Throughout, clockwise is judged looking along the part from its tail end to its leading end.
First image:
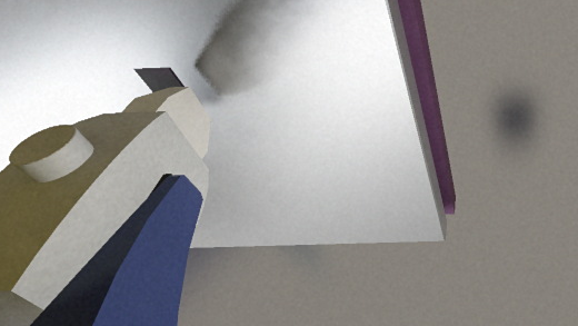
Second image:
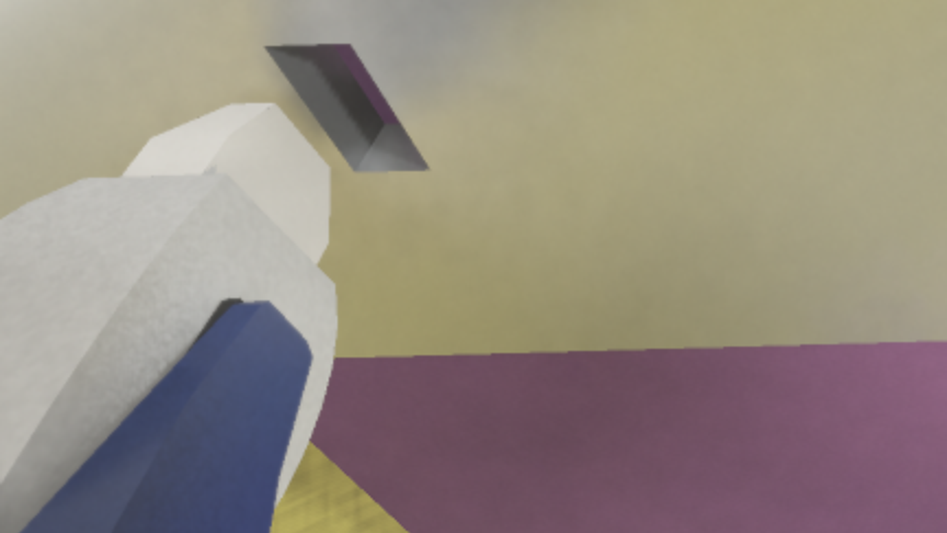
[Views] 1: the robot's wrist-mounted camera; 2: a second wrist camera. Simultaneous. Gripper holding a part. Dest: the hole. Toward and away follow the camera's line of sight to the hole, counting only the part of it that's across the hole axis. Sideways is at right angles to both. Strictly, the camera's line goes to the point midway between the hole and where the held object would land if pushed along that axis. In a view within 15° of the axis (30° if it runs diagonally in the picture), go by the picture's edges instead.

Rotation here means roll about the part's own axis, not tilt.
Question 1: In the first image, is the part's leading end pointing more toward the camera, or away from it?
away
